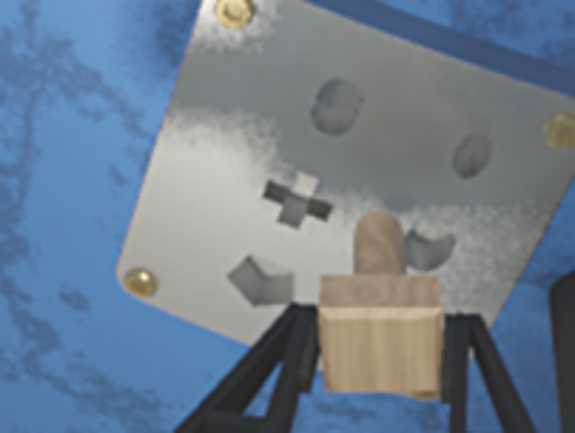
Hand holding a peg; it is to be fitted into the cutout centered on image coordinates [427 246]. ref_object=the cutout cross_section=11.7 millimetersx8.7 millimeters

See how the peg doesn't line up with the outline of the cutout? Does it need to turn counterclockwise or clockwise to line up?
clockwise

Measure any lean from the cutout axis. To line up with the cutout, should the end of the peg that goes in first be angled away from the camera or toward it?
toward

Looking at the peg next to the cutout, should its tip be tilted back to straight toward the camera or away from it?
Its tip should be tilted back toward the camera.

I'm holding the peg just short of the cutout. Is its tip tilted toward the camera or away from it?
Away from the camera.

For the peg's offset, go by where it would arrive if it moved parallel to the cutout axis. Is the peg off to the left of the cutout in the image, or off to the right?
It's off to the left.

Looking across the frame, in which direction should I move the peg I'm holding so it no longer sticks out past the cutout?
To the right.

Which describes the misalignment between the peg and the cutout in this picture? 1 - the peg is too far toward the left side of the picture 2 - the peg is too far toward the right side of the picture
1

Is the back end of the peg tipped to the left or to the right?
right

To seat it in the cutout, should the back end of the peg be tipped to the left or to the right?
left

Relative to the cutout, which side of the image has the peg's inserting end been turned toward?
Left

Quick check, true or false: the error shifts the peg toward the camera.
True
